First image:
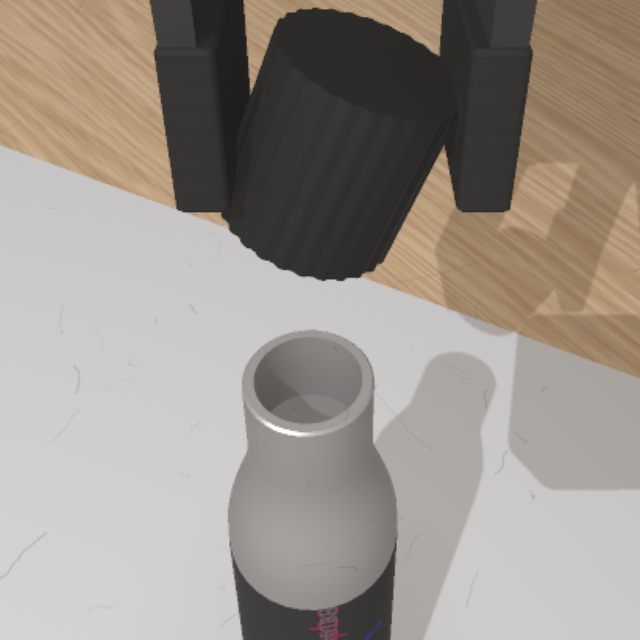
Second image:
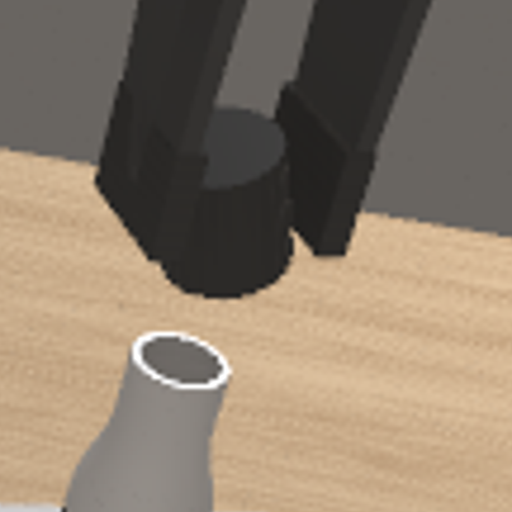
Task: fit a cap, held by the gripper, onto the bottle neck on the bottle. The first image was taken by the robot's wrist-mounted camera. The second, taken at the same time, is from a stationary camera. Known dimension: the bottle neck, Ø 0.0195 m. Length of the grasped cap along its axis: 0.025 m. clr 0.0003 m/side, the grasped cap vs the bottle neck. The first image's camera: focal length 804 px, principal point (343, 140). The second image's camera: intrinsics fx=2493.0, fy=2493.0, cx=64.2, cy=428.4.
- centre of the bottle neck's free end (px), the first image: (308, 377)
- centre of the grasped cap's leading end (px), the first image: (305, 214)
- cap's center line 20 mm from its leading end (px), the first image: (358, 92)
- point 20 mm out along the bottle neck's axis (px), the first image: (304, 276)
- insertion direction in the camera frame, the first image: [0.00, 0.84, 0.55]
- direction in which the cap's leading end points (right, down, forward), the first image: [-0.34, 0.79, 0.51]
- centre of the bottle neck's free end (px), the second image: (180, 360)
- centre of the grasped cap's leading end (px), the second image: (226, 257)
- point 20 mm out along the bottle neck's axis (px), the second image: (206, 270)
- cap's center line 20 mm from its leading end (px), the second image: (218, 167)
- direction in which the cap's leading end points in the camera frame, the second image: [0.11, 0.74, 0.67]
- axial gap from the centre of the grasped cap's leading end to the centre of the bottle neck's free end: 26 mm
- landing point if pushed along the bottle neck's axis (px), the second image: (191, 376)
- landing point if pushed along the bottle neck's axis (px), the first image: (310, 350)
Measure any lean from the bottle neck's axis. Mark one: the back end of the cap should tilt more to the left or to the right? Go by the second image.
right
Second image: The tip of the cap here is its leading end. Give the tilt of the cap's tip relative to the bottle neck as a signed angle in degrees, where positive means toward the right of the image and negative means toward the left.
+17°
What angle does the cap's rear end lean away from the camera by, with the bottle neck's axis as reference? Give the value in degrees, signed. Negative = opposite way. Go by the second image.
-11
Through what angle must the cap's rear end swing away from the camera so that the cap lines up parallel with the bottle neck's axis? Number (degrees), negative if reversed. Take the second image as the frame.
11
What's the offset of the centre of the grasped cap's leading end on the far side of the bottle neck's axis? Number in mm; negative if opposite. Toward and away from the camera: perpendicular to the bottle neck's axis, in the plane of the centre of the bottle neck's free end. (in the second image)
-4
